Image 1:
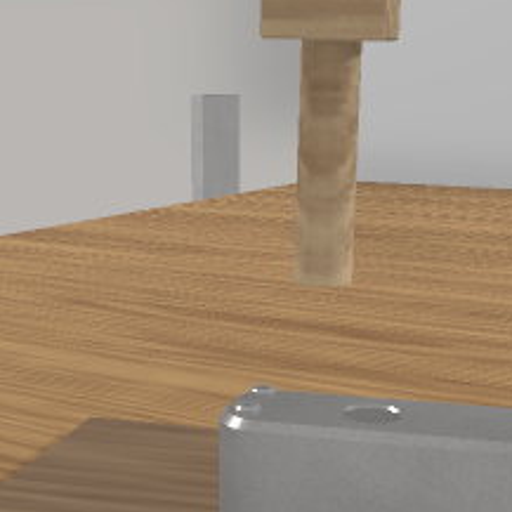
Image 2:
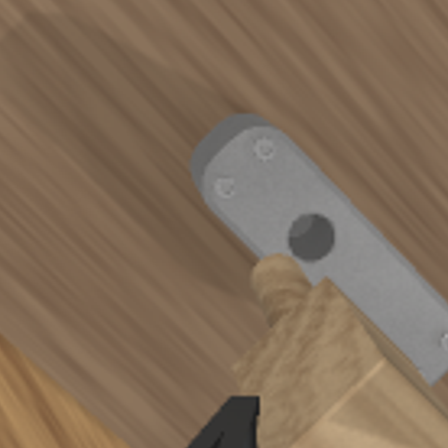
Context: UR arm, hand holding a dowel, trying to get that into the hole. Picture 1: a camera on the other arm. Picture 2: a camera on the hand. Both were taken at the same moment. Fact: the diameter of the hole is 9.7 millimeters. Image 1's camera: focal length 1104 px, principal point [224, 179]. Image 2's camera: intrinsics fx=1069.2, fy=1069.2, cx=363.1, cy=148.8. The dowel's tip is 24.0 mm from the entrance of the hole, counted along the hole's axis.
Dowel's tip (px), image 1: [322, 280]
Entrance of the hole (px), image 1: [371, 413]
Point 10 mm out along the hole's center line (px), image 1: [372, 355]
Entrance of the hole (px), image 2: [312, 238]
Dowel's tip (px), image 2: [276, 278]
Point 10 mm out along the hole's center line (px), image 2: [322, 250]
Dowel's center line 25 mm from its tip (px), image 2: [304, 328]
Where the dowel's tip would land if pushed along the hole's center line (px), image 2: [256, 247]
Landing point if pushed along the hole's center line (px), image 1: [321, 426]
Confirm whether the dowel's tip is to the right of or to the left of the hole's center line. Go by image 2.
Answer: Left
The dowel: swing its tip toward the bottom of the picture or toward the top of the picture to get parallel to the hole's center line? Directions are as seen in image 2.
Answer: Down
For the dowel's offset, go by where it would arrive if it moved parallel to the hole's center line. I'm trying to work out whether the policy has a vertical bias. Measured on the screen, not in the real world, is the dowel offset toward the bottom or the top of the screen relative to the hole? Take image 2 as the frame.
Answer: Bottom
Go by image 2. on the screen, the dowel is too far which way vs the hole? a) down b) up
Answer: a
